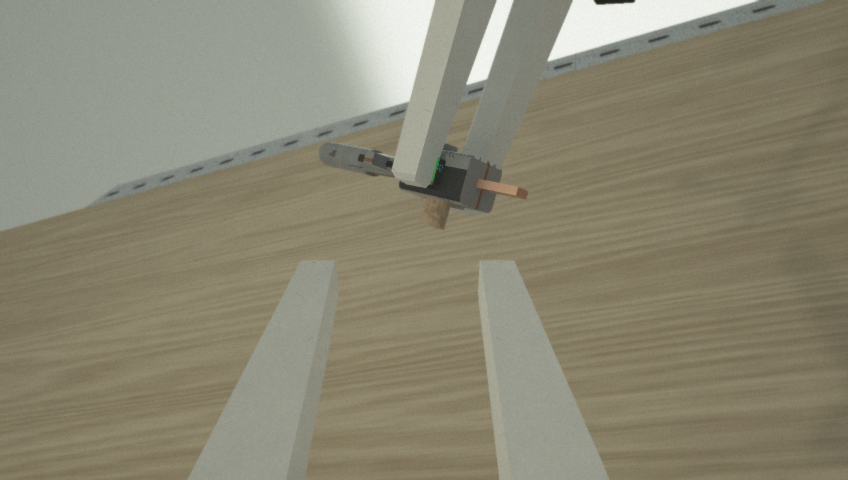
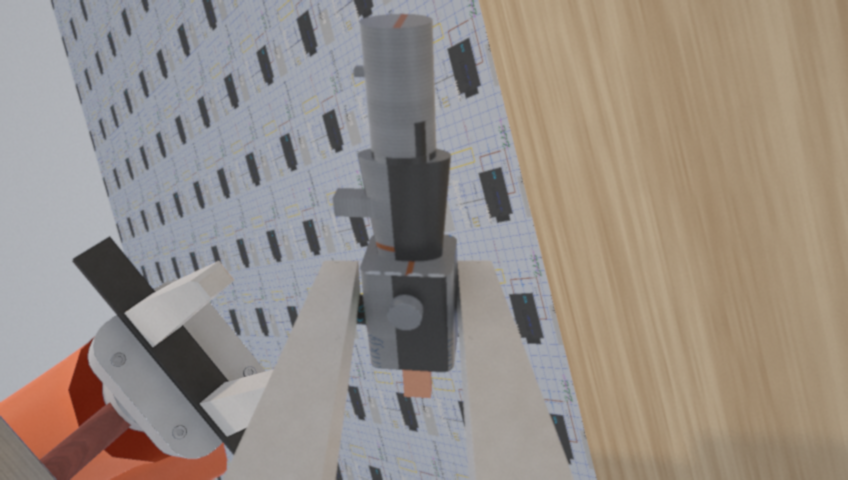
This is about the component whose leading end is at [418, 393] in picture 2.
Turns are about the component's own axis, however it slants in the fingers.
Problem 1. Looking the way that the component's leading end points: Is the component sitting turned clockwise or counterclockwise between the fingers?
Clockwise
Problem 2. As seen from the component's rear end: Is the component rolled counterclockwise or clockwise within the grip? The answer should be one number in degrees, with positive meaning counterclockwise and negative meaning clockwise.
-7
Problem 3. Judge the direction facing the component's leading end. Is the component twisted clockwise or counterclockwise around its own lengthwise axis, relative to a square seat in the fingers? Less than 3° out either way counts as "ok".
Counterclockwise
